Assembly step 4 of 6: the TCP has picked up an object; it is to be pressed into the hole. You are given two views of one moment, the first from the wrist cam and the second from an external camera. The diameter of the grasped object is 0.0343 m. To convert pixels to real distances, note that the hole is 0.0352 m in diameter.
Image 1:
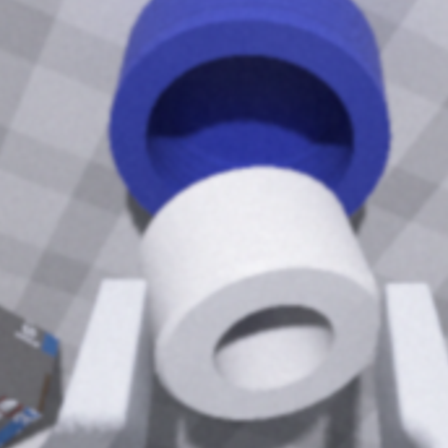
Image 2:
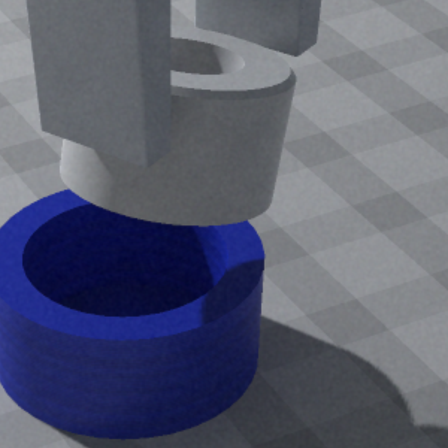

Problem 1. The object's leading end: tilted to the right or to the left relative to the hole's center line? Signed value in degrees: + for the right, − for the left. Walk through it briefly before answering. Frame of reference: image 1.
Leading end at [245, 253]
20 mm back along its center line: [273, 346]
If it were straight, that would be at [241, 348]
The difference has a component of 32.6 px to the right
At about 6.94 px/mm, that's 32.6 / 6.94 = 4.7 mm
Its rear end leans asin(4.7 / 20) = 14° that way, so its leading end points to the left
Final answer: -14
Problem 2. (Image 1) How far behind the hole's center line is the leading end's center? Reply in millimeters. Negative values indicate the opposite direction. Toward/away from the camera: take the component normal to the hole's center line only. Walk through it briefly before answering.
Image 1: leading end at [245, 253], hole at [250, 144]
Image 2: leading end at [166, 182], hole at [124, 255]
Let g be the gap along the axis, d the offset away from image 1's camera, and s the offset to the right in image 1
s ≈ -0.1 mm
In image 1 it looks 17.3 mm out along the axis: 0.6 g + 0.8 d = 17.3
In image 2 it looks 11.3 mm out along the axis: 0.83 g - 0.35 d + 0.44 s = 11.3
Solving: g = 17.3 mm, d = 8.6 mm
Final answer: 8.6
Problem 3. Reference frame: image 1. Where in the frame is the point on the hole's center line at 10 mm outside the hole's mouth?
[248, 182]
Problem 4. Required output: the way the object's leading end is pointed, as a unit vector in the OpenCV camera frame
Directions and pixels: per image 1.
[-0.24, -0.64, 0.73]
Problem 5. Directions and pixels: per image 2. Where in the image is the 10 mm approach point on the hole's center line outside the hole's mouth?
[124, 204]
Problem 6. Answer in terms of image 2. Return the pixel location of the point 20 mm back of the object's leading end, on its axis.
[185, 57]
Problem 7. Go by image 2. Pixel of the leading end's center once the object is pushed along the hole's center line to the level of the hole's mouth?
[164, 273]
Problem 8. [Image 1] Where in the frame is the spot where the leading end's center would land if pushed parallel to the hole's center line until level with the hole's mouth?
[247, 184]
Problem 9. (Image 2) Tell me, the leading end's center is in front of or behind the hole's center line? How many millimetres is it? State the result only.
in front, 5.4 mm
